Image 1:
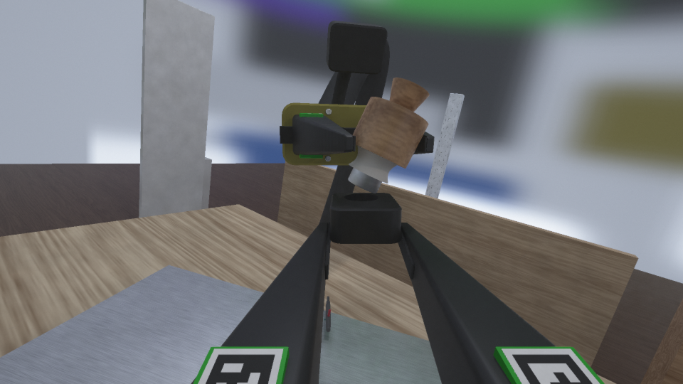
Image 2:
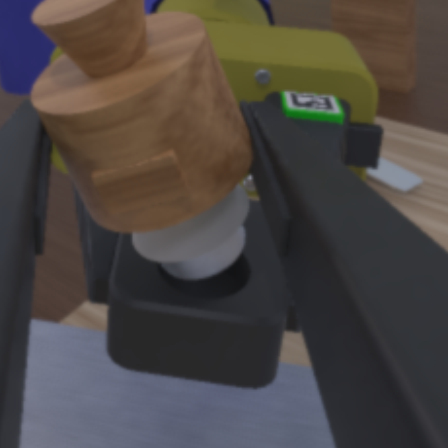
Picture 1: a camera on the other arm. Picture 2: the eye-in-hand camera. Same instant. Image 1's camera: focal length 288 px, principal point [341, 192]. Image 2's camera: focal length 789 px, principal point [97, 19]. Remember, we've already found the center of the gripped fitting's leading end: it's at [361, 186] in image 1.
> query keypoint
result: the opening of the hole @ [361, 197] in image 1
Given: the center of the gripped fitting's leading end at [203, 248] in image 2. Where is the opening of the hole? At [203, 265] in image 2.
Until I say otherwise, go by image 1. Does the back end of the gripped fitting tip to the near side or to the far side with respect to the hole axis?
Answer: far side
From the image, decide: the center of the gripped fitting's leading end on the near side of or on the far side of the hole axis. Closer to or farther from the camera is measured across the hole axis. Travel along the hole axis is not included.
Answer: far side
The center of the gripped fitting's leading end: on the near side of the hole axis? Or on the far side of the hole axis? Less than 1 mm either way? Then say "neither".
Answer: far side
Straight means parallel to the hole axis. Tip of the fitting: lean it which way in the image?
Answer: Right
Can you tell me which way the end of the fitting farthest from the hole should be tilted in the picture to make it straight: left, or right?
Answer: Left
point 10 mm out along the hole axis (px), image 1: [361, 178]
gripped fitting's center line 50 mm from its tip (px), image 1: [406, 95]
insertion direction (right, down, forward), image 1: [0.00, 0.98, 0.20]
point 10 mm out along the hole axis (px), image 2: [208, 222]
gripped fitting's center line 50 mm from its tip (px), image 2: [96, 17]
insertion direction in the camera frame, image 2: [-0.03, 0.92, 0.40]
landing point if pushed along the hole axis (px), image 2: [201, 270]
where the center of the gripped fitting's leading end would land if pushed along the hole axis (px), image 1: [361, 196]
